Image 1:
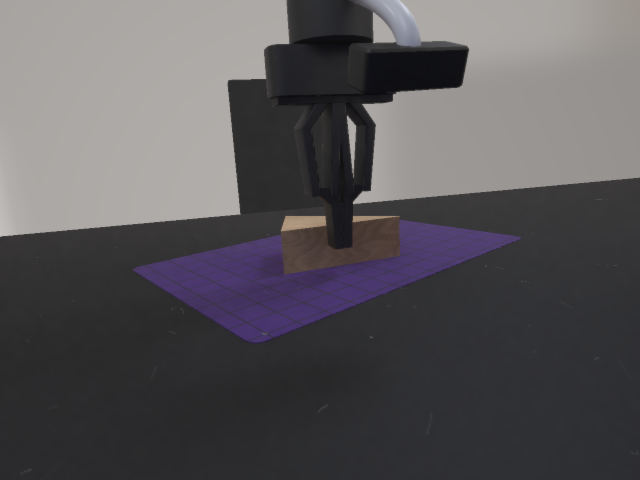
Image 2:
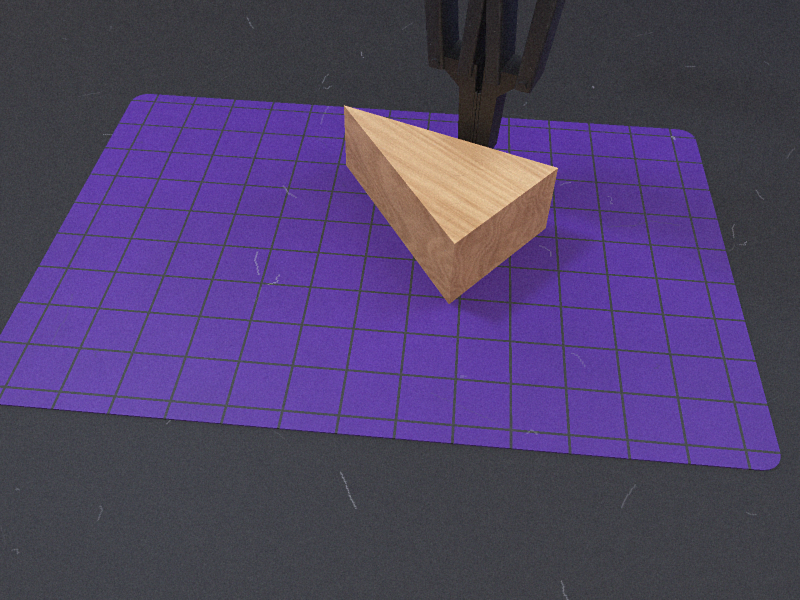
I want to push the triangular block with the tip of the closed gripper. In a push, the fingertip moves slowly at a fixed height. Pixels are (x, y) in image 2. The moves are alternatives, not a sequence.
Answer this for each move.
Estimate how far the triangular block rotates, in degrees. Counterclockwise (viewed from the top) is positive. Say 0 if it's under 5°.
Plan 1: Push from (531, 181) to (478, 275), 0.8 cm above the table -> -57
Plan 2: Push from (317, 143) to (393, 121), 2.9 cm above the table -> -26
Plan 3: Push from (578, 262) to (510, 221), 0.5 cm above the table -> 19
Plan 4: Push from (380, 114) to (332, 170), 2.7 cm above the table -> 36
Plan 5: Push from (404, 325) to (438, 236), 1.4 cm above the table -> 20
